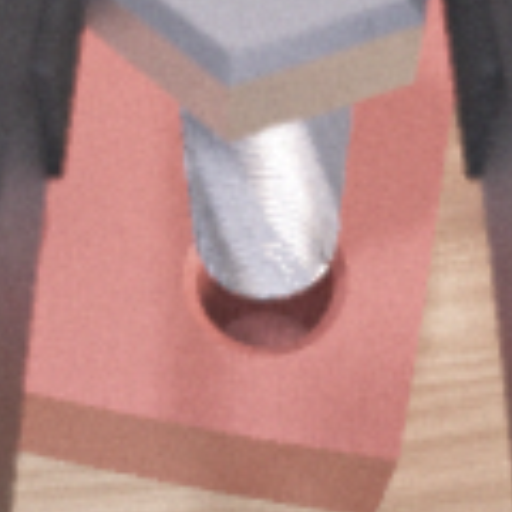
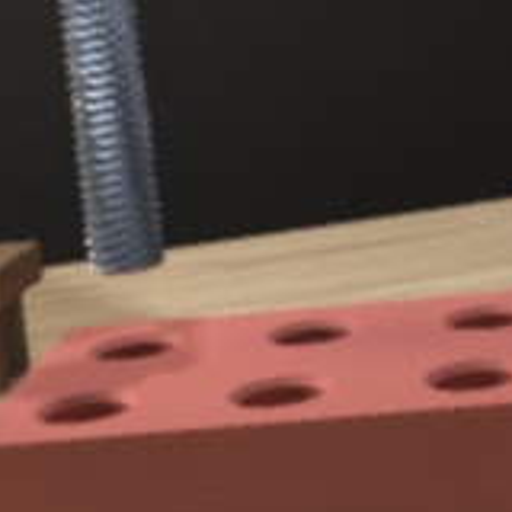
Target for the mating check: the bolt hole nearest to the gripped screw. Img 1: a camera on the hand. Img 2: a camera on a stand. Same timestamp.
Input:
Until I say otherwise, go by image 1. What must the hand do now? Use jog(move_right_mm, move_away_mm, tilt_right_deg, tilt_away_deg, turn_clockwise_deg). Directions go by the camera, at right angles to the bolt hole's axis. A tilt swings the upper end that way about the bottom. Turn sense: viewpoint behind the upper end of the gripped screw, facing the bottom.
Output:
jog(0.0, 0.2, 0, 0, 0)
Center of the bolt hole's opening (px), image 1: x=265, y=279
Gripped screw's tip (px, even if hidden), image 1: x=265, y=235
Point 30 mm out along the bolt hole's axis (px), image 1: x=265, y=213
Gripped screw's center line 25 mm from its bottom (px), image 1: x=265, y=172
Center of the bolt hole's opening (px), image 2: x=136, y=346
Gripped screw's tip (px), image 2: x=127, y=267
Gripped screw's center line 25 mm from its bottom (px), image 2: x=117, y=172
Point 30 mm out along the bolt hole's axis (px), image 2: x=123, y=234
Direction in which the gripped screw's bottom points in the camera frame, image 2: [0.09, 0.99, 0.10]
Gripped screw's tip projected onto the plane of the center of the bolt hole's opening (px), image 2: x=136, y=345
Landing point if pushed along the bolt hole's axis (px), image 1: x=265, y=280
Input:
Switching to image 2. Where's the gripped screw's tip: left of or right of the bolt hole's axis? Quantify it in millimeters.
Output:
0.0 mm
